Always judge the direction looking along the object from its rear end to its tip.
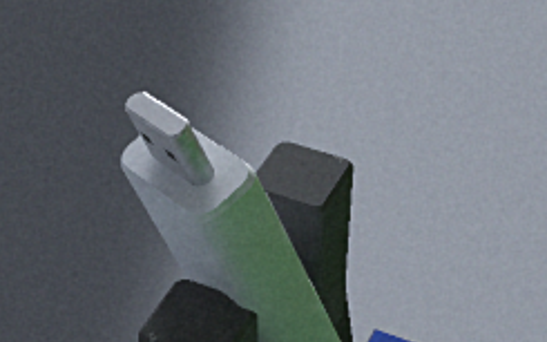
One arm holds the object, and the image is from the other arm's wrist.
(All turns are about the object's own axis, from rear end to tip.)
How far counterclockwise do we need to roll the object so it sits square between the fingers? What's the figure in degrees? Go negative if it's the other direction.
-27
